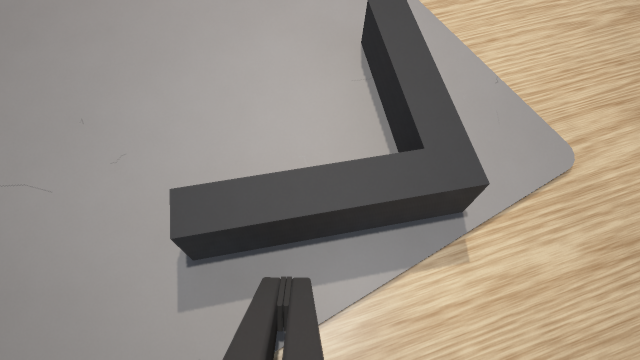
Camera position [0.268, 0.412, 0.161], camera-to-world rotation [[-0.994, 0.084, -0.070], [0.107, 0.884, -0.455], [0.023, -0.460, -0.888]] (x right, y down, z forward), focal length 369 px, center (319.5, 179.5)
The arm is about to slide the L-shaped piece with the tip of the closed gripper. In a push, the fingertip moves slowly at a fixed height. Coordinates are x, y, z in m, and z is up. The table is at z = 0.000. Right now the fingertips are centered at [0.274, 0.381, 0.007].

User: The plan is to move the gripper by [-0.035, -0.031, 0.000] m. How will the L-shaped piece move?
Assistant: It slides along with almost no turn.
